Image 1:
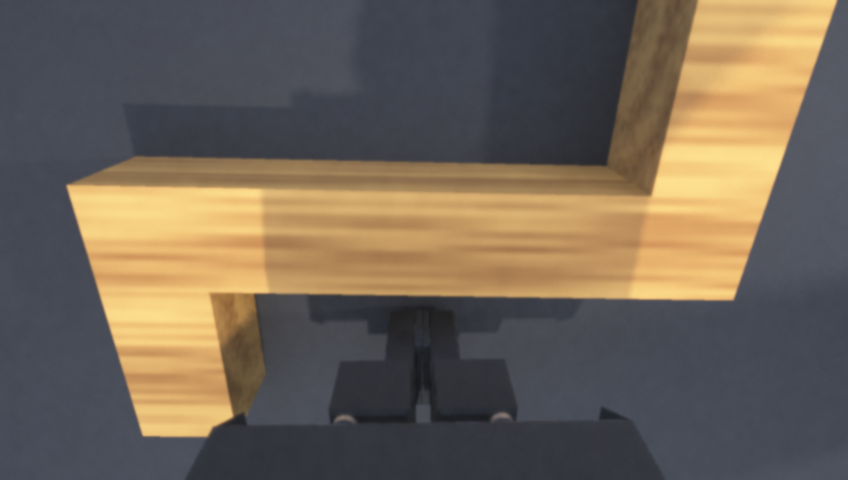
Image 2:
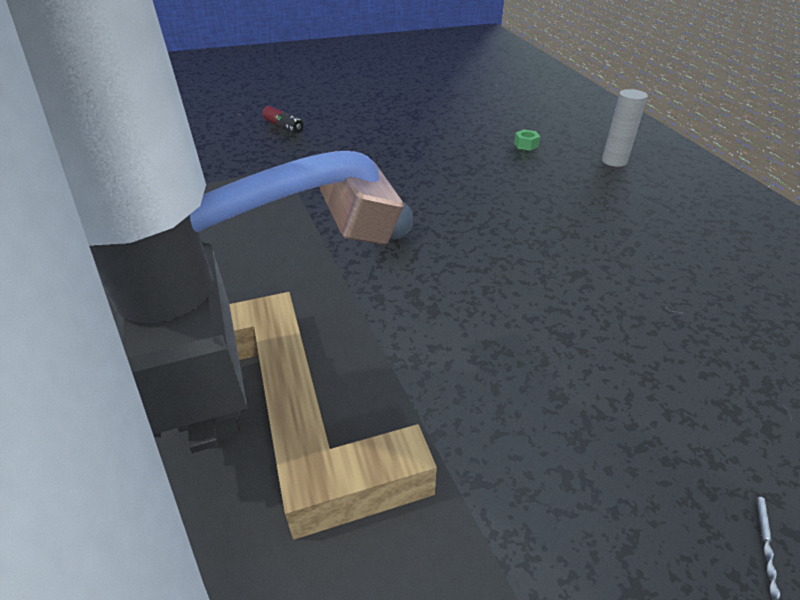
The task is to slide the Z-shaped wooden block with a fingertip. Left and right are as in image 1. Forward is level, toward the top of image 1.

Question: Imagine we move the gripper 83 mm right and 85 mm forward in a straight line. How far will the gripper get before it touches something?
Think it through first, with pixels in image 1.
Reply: Path of the gripper's tip: [422, 339] to [728, 77]
Height above the table: 4 mm to 4 mm
After 25 mm, a finger hits the Z-shaped wooden block at [543, 296].
Answer: About 25 mm
